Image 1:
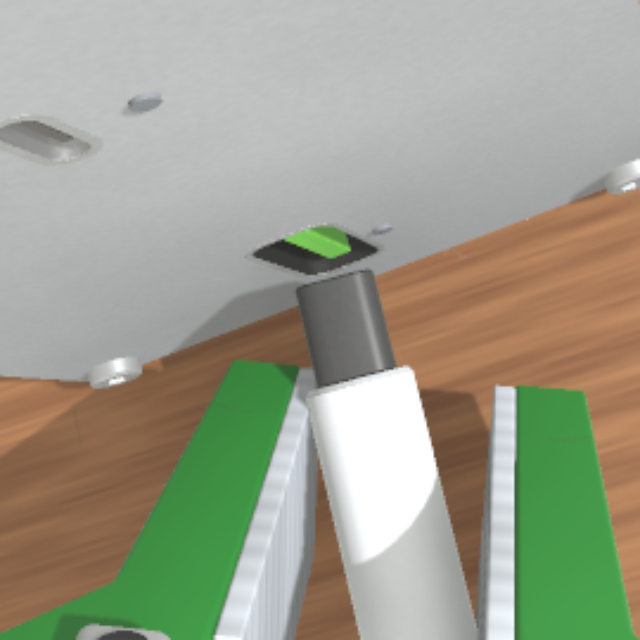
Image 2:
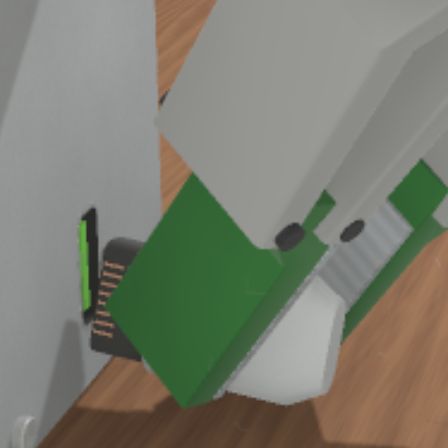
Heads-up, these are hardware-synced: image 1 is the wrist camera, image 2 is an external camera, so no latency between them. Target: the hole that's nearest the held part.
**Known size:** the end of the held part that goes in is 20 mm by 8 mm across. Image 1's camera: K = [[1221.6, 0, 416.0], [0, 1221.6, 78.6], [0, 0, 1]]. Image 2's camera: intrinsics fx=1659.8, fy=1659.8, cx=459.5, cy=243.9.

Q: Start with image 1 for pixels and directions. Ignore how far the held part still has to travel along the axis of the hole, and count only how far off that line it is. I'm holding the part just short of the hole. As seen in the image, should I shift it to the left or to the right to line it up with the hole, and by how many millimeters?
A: To the left, 0.8 mm
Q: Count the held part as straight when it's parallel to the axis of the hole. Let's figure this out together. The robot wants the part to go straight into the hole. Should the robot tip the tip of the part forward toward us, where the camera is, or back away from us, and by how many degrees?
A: Back away from us, 7 degrees.
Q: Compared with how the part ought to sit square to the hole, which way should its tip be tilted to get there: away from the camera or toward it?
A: Away from the camera
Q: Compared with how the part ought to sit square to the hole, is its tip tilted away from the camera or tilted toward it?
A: Toward it
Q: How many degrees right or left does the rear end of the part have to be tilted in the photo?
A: 3° right.
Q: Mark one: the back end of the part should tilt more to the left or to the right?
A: right
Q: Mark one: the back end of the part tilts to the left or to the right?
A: left
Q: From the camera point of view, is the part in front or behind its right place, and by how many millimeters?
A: Behind, 4.6 mm
